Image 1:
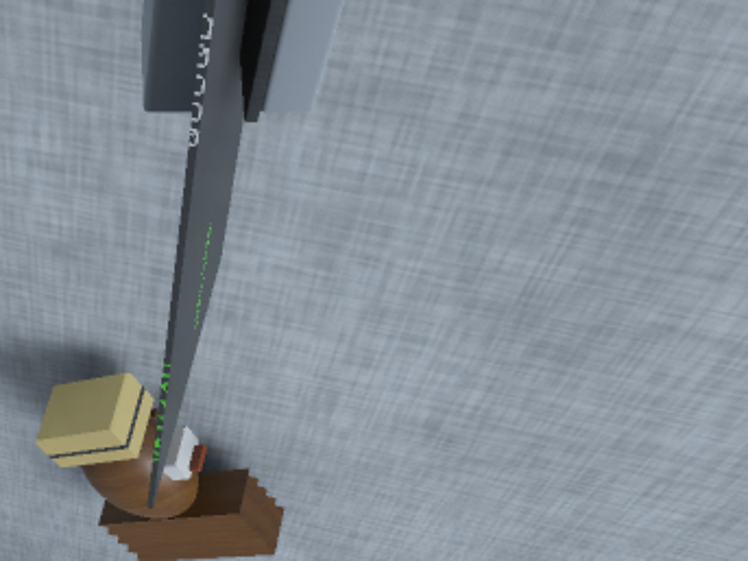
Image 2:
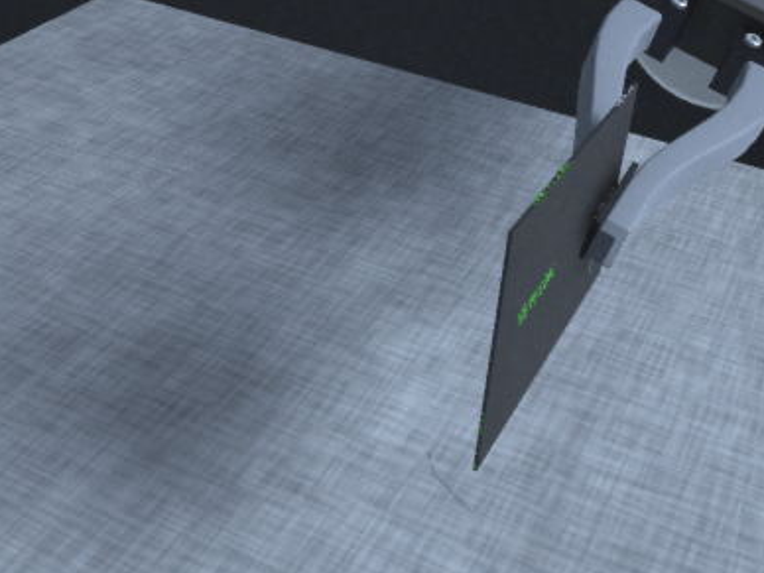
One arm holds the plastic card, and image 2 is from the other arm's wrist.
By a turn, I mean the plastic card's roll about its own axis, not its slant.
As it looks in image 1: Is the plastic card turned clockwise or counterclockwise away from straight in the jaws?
clockwise
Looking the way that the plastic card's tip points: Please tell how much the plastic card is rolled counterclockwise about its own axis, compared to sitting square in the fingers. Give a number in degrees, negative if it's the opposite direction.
-15
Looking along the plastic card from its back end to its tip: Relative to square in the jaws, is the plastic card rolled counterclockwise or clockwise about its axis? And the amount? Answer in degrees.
clockwise, 15 deg
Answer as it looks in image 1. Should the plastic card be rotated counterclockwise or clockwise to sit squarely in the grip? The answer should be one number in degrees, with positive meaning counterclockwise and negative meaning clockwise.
15
